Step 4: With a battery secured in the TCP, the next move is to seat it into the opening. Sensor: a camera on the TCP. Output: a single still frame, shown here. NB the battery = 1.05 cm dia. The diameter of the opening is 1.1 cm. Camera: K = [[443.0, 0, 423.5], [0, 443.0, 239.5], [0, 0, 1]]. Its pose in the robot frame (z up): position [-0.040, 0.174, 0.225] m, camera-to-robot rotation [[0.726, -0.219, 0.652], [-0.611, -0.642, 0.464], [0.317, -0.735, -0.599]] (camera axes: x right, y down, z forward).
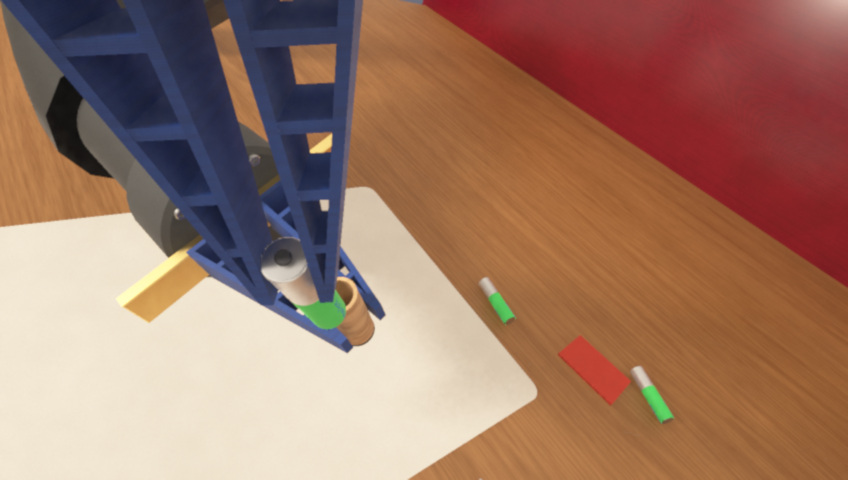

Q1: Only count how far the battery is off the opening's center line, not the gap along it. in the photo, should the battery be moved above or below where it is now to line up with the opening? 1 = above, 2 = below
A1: 1
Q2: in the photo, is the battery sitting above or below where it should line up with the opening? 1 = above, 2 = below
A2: 2
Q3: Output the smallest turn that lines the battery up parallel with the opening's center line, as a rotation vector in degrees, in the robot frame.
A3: [-8, 2, -4]
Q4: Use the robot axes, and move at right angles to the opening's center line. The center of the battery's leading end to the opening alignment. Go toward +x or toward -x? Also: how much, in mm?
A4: 4.7 mm +x
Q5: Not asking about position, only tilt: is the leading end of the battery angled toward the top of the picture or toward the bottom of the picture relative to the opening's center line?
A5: Up
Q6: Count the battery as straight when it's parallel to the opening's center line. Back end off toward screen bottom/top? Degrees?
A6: Toward screen bottom, 8°
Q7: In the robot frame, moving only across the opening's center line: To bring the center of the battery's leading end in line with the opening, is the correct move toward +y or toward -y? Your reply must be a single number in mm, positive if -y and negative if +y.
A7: -8.4
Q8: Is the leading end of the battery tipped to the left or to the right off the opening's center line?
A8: Left
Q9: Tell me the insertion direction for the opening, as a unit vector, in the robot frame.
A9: [0.50, 0.00, -0.87]
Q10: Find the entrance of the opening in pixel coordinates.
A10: (337, 295)
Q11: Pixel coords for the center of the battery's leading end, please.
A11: (328, 312)
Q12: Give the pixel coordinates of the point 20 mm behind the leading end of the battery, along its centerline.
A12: (312, 292)
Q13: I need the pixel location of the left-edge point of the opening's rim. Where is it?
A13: (320, 295)
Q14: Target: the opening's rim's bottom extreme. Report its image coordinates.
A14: (335, 310)
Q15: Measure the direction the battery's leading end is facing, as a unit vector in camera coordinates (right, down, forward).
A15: [0.02, 0.40, 0.91]
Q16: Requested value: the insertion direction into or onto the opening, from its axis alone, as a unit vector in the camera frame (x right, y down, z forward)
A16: [0.09, 0.53, 0.84]
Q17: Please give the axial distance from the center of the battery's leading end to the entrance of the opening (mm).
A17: 9.2
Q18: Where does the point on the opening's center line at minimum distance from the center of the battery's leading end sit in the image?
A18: (329, 282)
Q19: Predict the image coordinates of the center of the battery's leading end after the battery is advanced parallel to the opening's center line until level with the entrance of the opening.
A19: (336, 323)
